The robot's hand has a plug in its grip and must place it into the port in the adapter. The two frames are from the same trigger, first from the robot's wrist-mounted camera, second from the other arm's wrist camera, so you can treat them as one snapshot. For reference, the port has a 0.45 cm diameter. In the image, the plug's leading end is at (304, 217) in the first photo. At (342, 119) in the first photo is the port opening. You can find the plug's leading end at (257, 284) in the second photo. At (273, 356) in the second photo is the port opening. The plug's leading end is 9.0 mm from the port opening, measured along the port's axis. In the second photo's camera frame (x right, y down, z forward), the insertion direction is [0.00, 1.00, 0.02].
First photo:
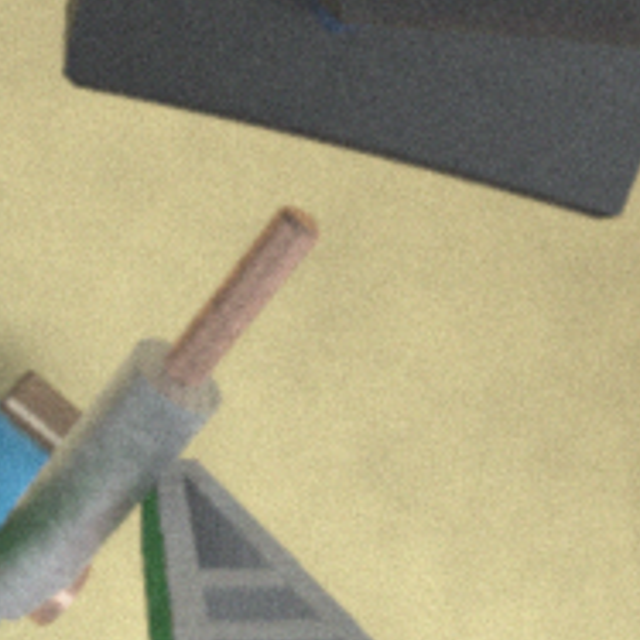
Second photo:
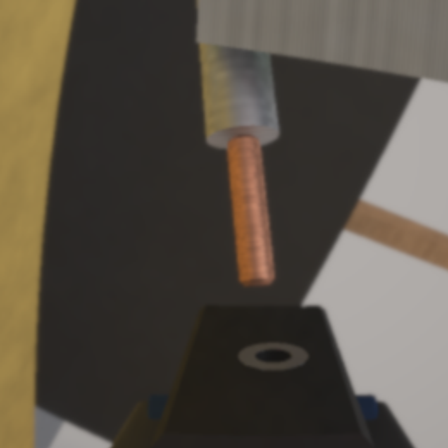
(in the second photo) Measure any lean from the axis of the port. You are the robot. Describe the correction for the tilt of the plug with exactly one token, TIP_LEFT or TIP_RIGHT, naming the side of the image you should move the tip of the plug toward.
TIP_LEFT

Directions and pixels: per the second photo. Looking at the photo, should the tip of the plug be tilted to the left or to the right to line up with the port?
To the left.

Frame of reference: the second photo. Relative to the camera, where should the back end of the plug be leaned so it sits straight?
Toward the camera

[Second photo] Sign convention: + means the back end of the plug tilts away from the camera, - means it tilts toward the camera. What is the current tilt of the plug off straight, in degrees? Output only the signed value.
+18

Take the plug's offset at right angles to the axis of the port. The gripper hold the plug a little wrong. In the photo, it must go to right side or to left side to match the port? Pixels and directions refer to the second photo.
Right side
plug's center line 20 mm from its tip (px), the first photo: (165, 391)
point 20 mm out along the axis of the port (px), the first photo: (268, 348)
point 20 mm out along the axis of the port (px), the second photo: (273, 191)
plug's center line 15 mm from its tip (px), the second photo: (245, 161)
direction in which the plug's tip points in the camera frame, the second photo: [0.10, 0.95, -0.29]
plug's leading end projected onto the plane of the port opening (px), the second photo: (257, 356)
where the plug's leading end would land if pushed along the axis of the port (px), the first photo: (337, 112)

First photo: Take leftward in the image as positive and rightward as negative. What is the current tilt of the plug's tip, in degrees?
-19°

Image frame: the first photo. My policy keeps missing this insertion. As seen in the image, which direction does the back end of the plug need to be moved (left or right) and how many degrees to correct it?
Right, 19 degrees
